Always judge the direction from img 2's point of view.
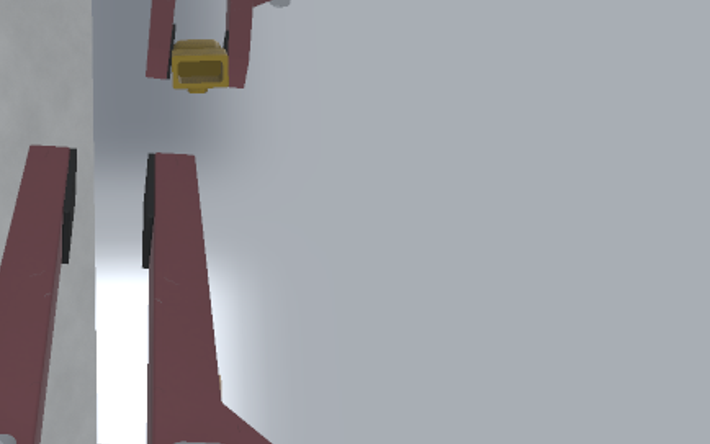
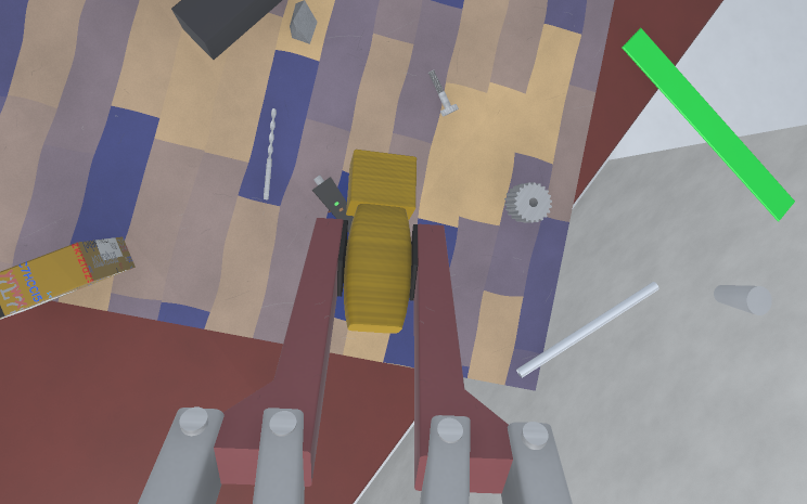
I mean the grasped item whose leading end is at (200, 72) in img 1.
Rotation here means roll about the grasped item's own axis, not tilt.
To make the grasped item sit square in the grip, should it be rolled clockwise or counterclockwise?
counterclockwise
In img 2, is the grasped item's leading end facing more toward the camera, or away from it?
away
